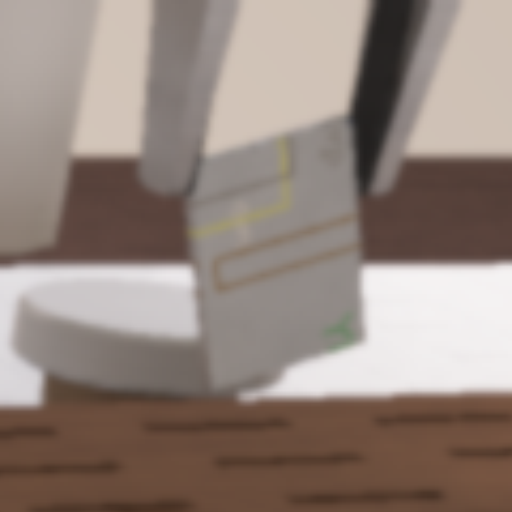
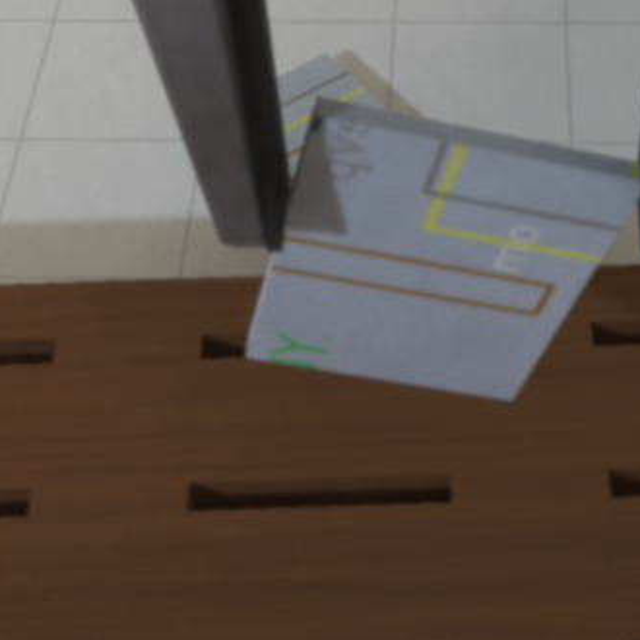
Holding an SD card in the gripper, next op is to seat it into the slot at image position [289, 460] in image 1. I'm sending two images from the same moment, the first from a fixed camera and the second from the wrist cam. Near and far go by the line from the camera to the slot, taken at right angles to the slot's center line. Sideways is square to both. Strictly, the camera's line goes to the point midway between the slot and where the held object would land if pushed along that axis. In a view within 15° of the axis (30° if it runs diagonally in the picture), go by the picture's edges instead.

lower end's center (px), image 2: (381, 370)
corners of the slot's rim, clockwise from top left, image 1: (207, 459), (356, 454), (370, 460), (220, 466)
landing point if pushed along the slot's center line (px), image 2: (388, 463)
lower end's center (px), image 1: (285, 366)

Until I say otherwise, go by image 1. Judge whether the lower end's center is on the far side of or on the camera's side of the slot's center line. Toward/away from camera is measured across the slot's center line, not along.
camera's side

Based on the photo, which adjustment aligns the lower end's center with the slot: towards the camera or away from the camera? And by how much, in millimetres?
away, 6 mm
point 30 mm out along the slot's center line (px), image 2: (288, 285)
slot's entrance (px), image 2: (319, 492)
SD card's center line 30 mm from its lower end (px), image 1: (267, 154)
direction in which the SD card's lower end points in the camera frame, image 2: [-0.26, 0.47, 0.84]
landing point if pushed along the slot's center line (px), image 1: (261, 467)
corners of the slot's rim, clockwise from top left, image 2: (189, 482), (450, 473), (452, 502), (186, 511)

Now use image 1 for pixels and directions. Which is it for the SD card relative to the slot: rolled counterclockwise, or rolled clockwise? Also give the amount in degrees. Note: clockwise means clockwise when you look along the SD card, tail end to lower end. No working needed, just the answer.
clockwise, 3 degrees
